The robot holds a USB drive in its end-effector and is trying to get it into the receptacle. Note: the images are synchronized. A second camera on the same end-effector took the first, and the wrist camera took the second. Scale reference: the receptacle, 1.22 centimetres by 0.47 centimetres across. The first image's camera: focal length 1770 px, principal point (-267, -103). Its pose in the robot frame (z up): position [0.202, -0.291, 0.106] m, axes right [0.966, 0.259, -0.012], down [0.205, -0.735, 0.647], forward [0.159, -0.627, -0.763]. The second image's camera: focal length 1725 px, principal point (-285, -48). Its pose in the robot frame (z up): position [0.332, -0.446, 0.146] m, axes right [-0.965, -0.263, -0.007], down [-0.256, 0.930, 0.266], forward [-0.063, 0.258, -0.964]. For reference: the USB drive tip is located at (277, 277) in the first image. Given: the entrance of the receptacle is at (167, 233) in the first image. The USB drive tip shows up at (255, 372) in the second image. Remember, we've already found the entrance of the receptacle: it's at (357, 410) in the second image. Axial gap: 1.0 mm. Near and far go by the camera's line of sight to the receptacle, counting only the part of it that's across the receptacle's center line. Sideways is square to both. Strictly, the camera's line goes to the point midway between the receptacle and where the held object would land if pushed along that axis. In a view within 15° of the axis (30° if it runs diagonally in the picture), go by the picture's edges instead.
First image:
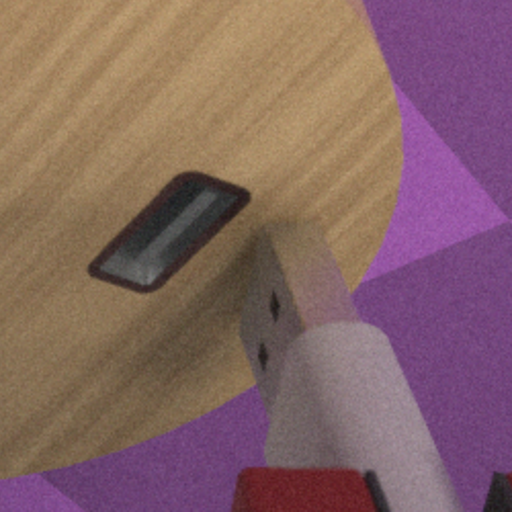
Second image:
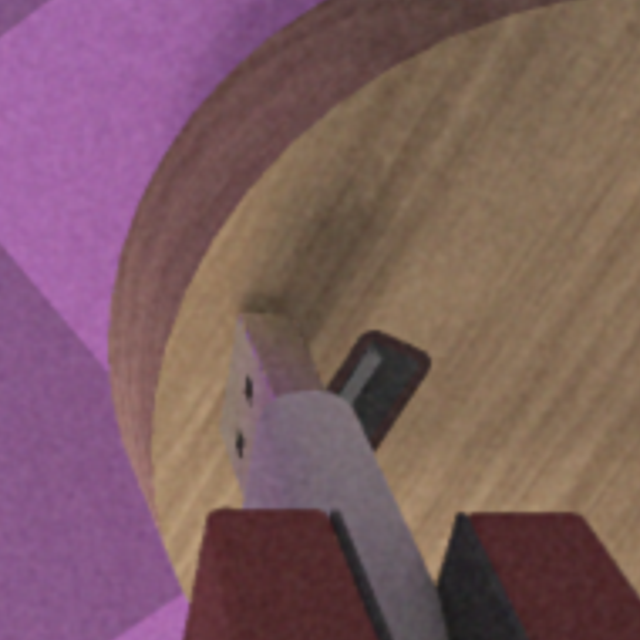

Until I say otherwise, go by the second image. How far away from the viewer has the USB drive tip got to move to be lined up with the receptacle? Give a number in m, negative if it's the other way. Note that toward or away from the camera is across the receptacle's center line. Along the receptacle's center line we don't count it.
0.0084
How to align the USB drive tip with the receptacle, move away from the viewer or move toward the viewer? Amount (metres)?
away, 0.0084 m
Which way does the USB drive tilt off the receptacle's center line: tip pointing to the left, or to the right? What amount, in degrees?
right, 6°
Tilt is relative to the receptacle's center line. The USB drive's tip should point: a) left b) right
a
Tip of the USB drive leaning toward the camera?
Yes
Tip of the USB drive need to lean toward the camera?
No
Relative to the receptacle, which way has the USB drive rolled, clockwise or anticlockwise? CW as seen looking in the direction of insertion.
anticlockwise
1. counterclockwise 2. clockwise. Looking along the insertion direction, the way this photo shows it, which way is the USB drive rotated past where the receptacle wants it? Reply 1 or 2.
1
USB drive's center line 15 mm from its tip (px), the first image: (335, 427)
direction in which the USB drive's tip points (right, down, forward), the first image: [-0.02, -0.53, 0.85]
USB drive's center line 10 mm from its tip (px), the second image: (287, 454)
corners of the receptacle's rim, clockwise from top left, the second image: (371, 339), (420, 362), (342, 479), (294, 457)
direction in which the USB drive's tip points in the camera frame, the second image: [0.04, -0.40, 0.92]
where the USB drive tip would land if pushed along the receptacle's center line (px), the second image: (251, 366)
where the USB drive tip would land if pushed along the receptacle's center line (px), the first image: (274, 267)
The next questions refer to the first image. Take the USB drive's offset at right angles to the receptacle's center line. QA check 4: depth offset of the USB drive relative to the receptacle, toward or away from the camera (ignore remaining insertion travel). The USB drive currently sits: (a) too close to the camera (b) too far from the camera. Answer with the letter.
b
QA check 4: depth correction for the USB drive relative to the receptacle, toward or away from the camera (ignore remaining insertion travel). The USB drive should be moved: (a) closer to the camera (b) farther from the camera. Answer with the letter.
a
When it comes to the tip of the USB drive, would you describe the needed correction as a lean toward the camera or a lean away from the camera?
Toward
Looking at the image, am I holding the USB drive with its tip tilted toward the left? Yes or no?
Yes
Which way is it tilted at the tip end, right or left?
left
